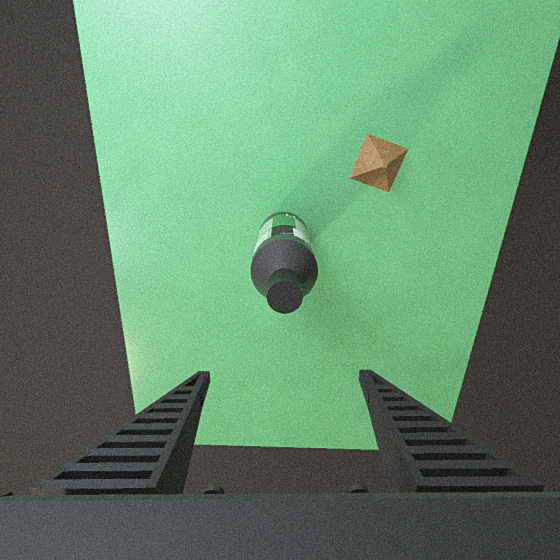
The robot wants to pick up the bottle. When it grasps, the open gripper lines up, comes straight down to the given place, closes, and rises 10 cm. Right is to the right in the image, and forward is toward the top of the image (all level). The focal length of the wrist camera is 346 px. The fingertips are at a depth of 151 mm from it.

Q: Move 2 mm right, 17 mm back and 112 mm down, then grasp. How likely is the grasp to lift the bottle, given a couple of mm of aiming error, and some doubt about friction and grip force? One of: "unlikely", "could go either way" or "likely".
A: unlikely
